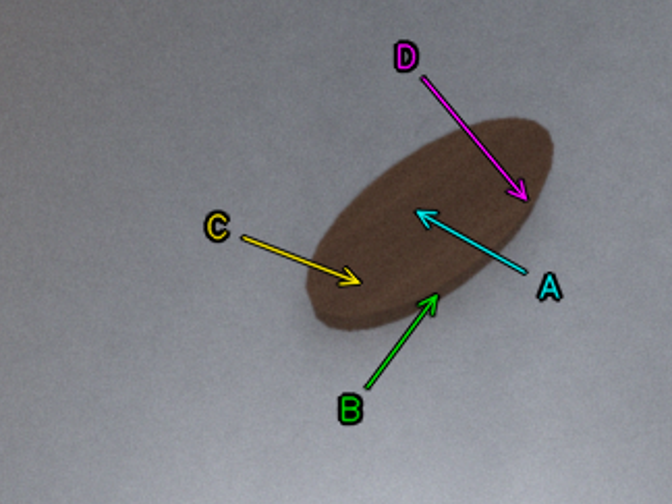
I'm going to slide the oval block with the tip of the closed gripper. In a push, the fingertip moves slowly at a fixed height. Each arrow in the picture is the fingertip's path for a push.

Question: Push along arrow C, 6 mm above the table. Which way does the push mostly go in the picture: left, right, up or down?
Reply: right

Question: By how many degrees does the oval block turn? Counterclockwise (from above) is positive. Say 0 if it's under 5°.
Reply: 18
